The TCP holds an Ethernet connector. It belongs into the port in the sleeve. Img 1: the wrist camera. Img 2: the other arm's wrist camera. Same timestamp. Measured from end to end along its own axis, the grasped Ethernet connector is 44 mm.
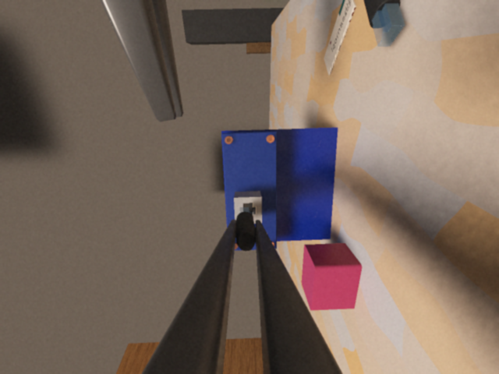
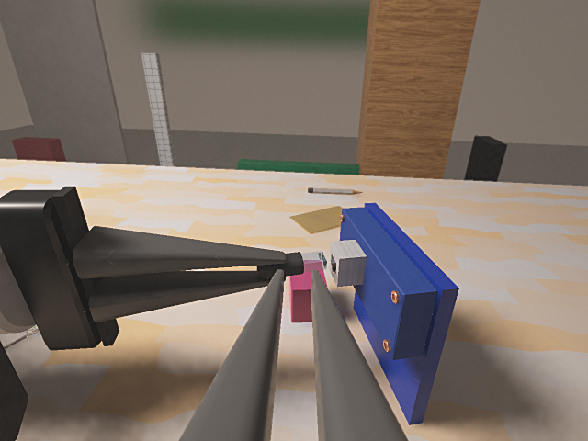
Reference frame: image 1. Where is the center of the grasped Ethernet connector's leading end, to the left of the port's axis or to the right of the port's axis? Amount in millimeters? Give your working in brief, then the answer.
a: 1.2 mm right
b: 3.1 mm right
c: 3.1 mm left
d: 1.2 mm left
Leading end at (244,214), port at (248,210)
Gap along the axis ≈ 6.1 mm
Pushed straight in, it lands at (244,211)
Its miss has a component of 4.0 px to the left
Scale that way ≈ 1.29 px/mm
Offset = 4.0 / 1.29 = 3.1 mm
Final answer: c
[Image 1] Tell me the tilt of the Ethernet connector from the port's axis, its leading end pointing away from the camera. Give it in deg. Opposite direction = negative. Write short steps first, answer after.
If it were straight, the Ethernet connector would be seen about 21° from end-on
It's seen about 20° from end-on
Its back end leans 21 - 20 = 1° nearer to the camera, so its leading end points further from the camera
Final answer: 1
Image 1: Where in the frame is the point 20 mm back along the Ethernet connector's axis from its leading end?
(245,225)
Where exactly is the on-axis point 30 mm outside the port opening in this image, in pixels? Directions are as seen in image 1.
(248,227)
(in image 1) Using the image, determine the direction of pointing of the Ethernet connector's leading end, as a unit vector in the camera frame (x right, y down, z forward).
[-0.05, -0.22, 0.97]
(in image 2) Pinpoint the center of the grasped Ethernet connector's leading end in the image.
(324,259)
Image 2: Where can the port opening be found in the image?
(333,263)
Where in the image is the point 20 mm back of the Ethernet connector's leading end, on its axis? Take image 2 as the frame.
(294,263)
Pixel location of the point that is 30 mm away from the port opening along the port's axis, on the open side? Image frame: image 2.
(288,267)
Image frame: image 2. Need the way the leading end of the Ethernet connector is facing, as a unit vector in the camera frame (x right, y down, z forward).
[0.98, -0.10, 0.18]
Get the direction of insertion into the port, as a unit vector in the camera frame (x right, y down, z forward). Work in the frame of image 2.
[0.98, -0.06, 0.17]
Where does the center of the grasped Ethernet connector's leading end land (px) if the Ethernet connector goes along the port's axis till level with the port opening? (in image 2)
(333,259)
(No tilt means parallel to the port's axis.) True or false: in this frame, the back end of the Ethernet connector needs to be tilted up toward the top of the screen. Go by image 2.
True
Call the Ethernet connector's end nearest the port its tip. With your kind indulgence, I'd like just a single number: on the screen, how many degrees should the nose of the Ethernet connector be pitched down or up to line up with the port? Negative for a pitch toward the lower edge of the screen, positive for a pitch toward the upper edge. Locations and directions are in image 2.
-2°
